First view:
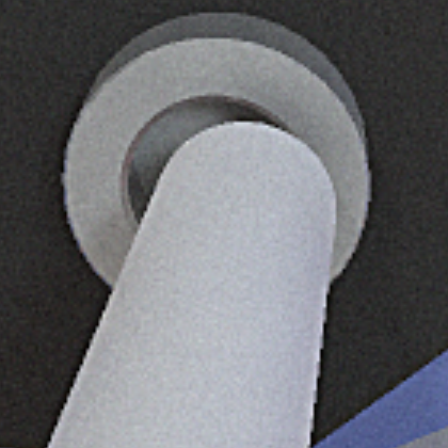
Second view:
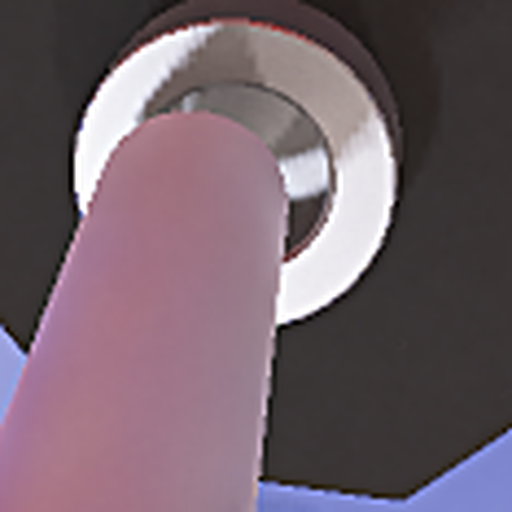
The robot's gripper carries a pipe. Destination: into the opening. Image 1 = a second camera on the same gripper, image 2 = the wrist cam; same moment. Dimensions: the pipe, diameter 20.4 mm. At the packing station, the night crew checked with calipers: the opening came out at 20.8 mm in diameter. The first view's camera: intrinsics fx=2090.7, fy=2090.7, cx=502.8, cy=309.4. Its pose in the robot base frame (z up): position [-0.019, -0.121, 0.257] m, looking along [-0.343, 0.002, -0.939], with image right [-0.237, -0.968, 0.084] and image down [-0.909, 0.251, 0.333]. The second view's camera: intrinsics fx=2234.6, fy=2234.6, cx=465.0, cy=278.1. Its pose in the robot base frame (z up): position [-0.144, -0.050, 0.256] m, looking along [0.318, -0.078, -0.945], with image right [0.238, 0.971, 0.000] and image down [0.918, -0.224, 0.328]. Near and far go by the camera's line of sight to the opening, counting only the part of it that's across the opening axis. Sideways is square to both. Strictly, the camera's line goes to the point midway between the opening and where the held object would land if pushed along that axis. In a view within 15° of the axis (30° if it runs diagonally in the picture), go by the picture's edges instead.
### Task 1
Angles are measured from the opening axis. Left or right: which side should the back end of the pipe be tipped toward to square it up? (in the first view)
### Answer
Right
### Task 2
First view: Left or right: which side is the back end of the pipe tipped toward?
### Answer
Left
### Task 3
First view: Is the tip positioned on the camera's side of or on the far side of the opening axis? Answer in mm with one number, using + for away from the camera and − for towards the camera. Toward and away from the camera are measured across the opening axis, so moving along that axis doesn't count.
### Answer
-0.7
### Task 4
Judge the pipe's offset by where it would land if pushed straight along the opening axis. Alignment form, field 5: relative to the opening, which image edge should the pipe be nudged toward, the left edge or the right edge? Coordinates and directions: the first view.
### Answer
Left edge
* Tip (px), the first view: [246, 209]
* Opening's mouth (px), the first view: [217, 188]
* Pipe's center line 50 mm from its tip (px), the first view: [205, 366]
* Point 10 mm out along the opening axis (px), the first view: [213, 213]
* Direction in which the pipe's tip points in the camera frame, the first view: [-0.04, -0.33, 0.94]
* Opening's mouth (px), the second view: [234, 179]
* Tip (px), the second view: [192, 203]
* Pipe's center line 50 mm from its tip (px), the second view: [149, 378]
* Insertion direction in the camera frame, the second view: [0.00, -0.33, 0.94]
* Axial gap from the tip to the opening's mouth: 8.9 mm
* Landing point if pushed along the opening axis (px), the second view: [201, 179]
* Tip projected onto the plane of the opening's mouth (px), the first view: [248, 187]
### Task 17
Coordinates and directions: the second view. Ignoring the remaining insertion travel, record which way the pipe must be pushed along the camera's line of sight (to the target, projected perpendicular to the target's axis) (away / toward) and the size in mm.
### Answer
Toward, 1.4 mm
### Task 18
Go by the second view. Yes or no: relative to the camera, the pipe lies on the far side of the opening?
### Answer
Yes
